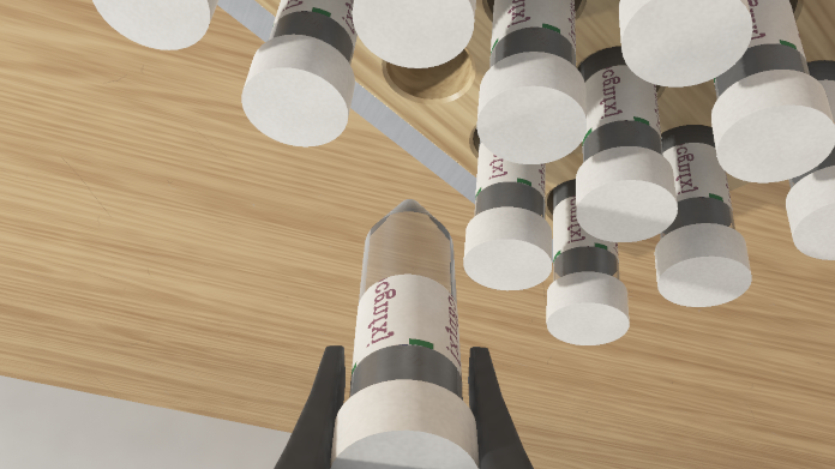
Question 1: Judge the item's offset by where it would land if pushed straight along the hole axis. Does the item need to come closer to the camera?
No.
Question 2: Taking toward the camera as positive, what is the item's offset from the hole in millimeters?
1.8 mm
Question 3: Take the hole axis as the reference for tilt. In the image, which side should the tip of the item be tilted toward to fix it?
Right
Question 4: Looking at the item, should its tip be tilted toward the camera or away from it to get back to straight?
toward
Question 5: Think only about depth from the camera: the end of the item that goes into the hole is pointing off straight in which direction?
Away from the camera
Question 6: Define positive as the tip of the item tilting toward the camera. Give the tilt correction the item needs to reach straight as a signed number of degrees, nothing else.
20
